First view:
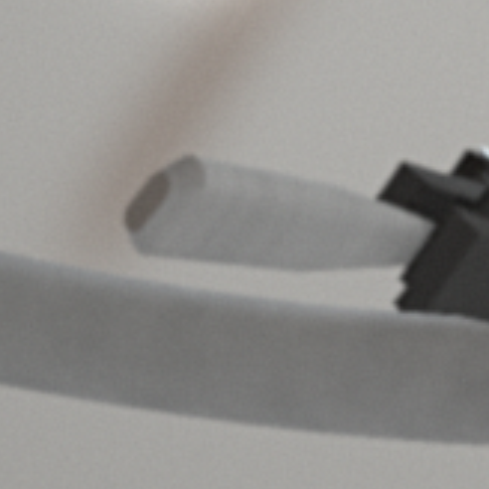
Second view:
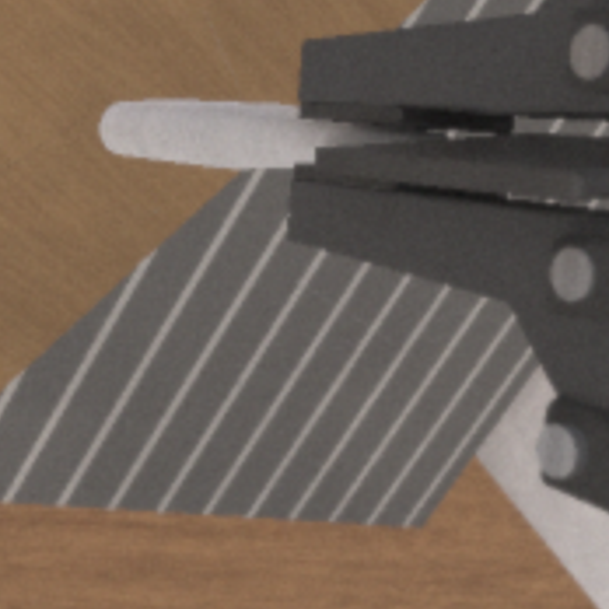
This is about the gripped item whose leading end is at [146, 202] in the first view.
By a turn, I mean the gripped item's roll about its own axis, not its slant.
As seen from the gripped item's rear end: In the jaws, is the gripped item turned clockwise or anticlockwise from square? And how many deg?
Anticlockwise, 7°
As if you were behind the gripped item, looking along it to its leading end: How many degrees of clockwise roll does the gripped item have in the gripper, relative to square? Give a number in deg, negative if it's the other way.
-7
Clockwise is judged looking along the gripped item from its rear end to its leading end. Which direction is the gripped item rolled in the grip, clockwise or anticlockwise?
Anticlockwise
